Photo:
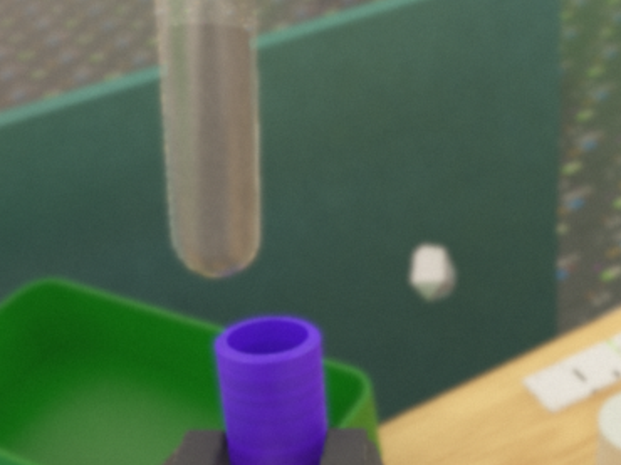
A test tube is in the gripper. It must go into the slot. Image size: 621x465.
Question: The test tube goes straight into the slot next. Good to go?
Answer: Not yet. Tilt the test tube's rear end 4° left and 4° away from the camera, pivoting on its tip. Shift the test tube 4.7 mm right and 8.1 mm away from the camera. Then slide it straight in.
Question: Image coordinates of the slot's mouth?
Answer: (267, 336)
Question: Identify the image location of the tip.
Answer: (217, 272)
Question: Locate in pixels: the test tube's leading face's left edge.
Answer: (197, 272)
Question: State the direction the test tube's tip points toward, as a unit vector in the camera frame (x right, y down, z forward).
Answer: [-0.08, 0.87, 0.48]
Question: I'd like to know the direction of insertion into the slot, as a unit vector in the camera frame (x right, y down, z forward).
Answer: [0.00, 0.90, 0.43]
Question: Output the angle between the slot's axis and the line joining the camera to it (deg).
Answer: 65°
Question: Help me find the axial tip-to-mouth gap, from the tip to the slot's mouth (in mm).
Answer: 11.7 mm
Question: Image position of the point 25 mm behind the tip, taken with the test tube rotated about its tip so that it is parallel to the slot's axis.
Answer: (186, 17)
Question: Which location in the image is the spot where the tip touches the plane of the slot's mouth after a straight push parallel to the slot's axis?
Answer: (229, 372)
